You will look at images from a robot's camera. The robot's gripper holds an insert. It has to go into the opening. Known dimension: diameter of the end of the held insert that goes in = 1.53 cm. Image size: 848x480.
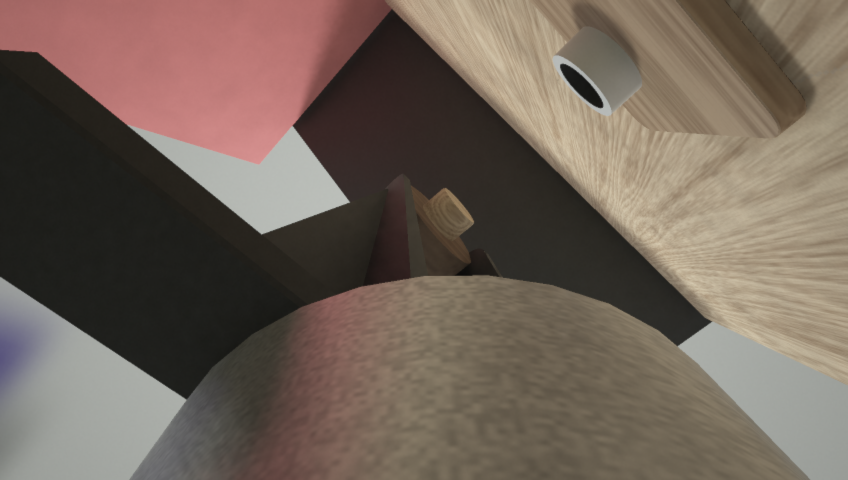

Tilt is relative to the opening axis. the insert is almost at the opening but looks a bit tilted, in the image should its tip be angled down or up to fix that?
its tip should be angled up.
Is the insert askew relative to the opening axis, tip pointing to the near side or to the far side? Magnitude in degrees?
1° to the far side
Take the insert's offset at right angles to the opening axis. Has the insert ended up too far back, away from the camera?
Yes
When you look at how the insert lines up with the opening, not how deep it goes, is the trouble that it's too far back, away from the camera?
Yes
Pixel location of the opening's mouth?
[581, 86]
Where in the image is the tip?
[459, 205]
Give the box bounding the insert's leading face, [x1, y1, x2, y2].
[445, 188, 473, 222]
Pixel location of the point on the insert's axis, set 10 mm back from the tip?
[436, 224]
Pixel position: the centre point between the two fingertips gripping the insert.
[429, 225]
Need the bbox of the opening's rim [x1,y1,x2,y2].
[559, 63, 603, 108]
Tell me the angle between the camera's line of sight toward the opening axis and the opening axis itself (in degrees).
77
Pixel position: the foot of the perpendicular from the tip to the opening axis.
[456, 204]
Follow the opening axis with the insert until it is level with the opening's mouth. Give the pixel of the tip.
[580, 90]
